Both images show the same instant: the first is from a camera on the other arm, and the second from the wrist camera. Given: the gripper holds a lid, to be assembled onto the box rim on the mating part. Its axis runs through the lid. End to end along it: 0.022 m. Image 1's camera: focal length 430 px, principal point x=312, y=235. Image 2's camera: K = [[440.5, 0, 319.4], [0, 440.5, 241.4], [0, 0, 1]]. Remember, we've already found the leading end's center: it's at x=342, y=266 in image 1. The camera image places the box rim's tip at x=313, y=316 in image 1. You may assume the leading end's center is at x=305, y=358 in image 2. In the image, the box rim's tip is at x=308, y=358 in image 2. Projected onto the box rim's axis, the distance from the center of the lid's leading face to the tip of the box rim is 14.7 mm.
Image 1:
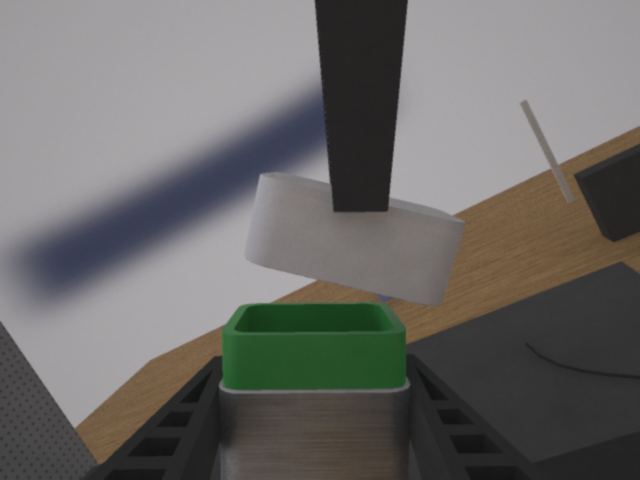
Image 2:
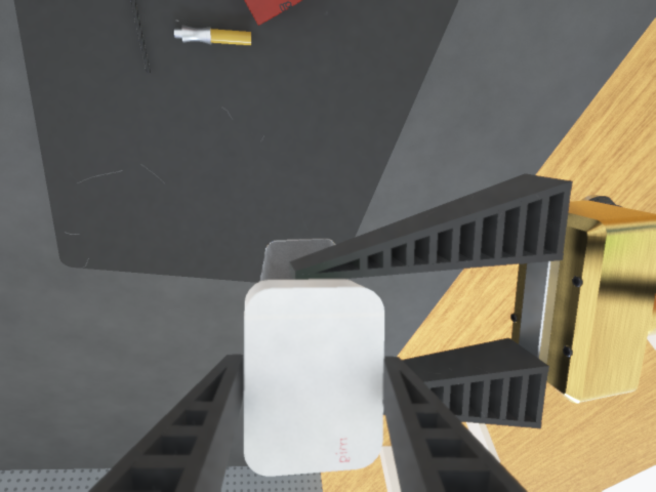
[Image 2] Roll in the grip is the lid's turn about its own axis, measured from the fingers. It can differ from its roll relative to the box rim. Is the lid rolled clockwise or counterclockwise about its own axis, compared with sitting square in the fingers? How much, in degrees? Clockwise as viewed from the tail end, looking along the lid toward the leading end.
0°

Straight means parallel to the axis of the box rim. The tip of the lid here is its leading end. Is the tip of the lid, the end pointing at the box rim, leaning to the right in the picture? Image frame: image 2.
No

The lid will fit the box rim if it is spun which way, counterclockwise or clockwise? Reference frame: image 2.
counterclockwise

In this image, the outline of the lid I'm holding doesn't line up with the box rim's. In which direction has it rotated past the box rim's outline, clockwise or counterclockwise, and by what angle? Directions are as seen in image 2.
Clockwise, 4°.

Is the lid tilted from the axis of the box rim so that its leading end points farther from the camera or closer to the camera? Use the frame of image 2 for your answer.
farther

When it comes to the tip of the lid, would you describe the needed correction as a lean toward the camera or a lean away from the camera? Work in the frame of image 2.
Toward

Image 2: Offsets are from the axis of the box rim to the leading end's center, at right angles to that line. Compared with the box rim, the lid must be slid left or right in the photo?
Right

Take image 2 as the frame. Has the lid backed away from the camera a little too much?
No

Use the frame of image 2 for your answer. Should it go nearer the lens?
No
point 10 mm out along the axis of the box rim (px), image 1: x=313, y=283
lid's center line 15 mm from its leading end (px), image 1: x=353, y=218
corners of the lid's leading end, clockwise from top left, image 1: x=237, y=260, x=266, y=234, x=419, y=271, x=447, y=311
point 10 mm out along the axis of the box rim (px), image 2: x=309, y=373
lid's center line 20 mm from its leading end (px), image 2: x=314, y=378
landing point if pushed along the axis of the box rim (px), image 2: x=304, y=338
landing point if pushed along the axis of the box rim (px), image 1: x=342, y=314

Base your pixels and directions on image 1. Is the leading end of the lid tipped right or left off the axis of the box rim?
left

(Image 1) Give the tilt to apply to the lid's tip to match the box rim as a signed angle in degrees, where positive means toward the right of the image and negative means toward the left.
+14°
